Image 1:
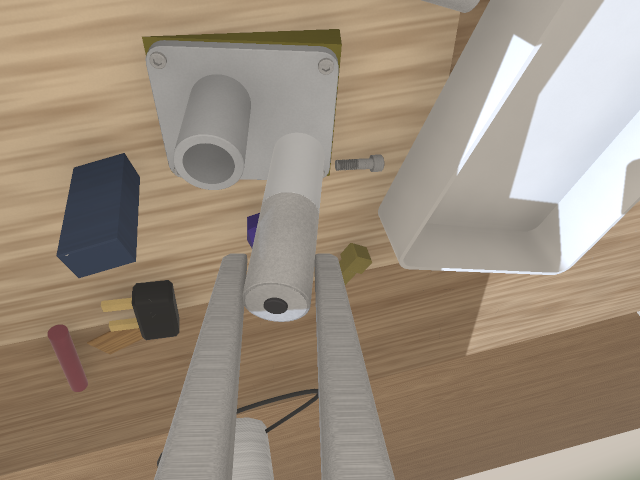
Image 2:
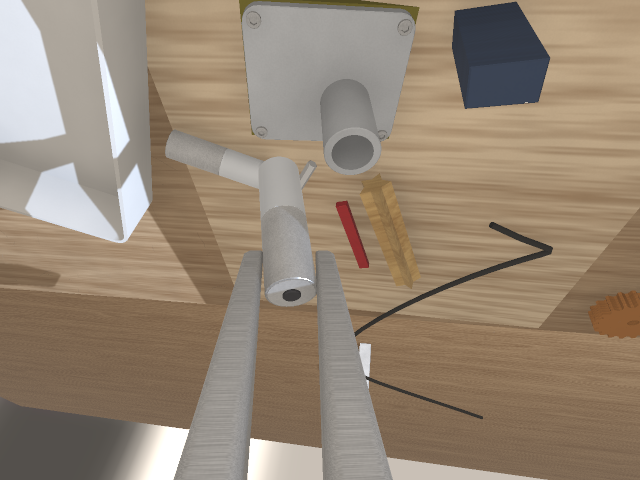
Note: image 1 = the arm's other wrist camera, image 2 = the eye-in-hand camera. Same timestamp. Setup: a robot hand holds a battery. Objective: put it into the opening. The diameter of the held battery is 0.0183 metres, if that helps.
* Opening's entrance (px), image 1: (208, 164)
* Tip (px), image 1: (299, 153)
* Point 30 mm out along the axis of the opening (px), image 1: (197, 221)
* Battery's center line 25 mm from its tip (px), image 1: (291, 201)
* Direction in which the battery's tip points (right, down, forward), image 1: [0.06, -0.74, 0.67]
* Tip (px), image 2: (278, 172)
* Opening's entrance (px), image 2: (352, 153)
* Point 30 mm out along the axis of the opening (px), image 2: (359, 199)
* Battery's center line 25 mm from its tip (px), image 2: (282, 211)
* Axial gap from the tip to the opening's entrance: 0.0039 m
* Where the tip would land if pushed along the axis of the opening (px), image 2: (278, 167)
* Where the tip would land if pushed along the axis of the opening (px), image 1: (299, 147)
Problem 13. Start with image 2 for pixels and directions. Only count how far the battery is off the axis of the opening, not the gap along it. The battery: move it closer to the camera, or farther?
Closer
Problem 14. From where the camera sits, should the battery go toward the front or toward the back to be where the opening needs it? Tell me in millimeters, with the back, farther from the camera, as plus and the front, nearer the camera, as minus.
-5.9 mm
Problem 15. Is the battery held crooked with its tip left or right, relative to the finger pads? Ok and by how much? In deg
5.9° left
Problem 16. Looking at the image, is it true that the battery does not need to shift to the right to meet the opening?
No
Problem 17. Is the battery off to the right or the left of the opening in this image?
The left
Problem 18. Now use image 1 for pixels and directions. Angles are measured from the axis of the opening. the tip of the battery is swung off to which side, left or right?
right
